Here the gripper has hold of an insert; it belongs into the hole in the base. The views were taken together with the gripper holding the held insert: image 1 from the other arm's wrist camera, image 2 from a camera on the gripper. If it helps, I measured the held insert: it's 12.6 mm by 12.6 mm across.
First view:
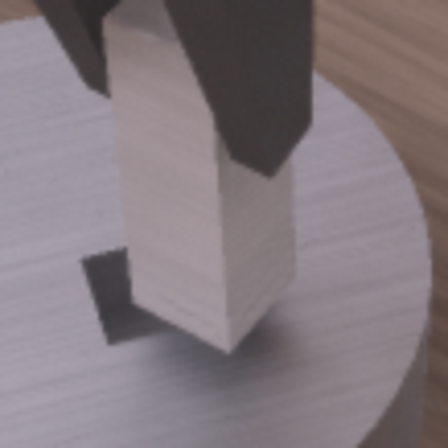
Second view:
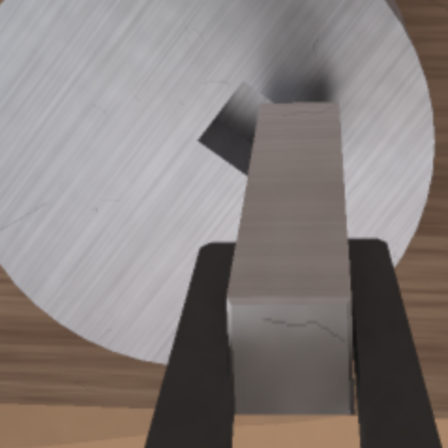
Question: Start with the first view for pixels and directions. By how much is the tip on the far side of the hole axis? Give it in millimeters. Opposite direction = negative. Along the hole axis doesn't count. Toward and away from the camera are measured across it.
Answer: -4.6
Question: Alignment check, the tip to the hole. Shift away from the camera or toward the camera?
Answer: Away
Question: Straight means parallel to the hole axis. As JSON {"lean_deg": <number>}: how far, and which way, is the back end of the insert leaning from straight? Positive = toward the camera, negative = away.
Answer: {"lean_deg": -2}
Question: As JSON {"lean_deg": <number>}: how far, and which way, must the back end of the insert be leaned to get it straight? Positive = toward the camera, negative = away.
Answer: {"lean_deg": 2}
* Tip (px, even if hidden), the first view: (215, 292)
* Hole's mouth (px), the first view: (150, 287)
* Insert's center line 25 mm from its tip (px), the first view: (203, 129)
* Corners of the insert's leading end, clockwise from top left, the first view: (202, 236), (290, 280), (228, 351), (139, 304)
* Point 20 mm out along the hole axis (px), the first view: (139, 166)
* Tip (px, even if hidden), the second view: (301, 139)
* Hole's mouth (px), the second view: (251, 133)
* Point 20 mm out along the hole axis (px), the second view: (241, 211)
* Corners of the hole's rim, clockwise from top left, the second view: (242, 80), (305, 125), (259, 185), (197, 140)
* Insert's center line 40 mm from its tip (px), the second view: (291, 342)
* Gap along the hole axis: 3.9 mm
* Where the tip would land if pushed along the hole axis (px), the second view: (301, 126)
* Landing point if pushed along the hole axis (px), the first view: (216, 315)
